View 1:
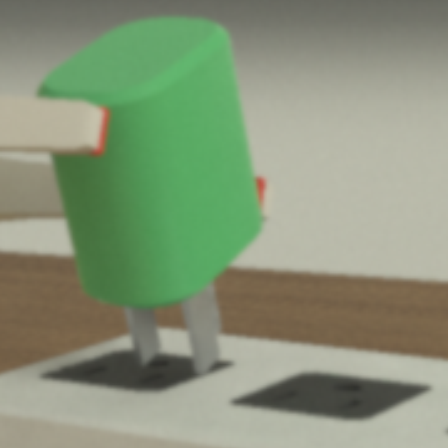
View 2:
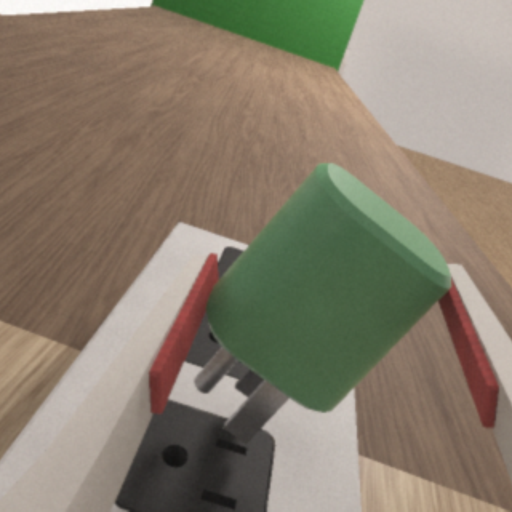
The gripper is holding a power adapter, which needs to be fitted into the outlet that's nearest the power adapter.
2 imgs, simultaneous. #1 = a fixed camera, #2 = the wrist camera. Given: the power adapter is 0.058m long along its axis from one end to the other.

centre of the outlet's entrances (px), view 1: (138, 369)
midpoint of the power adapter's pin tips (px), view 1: (193, 347)
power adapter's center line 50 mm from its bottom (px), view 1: (140, 96)
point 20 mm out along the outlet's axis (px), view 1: (136, 263)
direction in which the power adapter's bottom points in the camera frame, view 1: [0.17, 0.90, 0.40]
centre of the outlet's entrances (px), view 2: (202, 464)
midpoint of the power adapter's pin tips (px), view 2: (221, 400)
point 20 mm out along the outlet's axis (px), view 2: (231, 385)
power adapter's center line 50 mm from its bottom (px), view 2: (363, 243)
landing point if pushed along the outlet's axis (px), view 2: (214, 419)
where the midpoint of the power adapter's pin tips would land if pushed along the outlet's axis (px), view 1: (193, 376)

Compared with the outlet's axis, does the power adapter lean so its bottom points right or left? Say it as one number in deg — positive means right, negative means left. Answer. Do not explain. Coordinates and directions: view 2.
-20

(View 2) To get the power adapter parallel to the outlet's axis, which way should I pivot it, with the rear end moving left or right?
left

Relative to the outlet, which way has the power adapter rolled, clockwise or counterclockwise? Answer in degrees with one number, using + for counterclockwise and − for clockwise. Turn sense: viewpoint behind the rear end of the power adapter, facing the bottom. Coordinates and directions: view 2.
0

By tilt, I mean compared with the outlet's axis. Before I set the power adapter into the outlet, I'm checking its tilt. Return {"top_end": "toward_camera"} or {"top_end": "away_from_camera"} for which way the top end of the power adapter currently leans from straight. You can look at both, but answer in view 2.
{"top_end": "away_from_camera"}

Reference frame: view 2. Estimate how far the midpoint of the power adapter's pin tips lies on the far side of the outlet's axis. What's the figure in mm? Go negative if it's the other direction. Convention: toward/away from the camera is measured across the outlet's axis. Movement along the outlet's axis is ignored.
12.2

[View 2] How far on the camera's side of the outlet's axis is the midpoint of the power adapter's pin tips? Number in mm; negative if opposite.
-12.2

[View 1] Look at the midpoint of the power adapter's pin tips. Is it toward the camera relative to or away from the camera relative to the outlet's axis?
toward

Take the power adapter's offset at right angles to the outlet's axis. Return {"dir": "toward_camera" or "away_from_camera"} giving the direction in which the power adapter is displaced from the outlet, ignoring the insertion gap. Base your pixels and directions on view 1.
{"dir": "toward_camera"}
